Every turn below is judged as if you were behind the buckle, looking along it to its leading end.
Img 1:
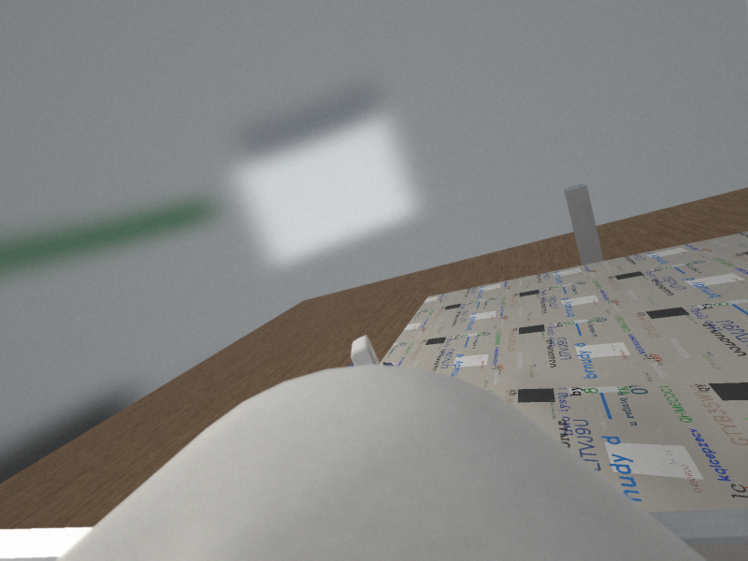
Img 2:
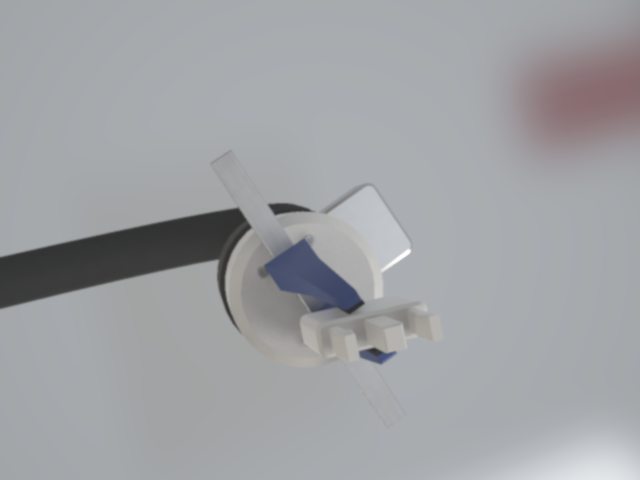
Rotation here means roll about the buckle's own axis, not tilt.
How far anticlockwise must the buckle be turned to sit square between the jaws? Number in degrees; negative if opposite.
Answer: -23
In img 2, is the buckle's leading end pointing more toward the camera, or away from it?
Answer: toward
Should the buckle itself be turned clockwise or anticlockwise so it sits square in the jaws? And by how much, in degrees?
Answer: 23° clockwise
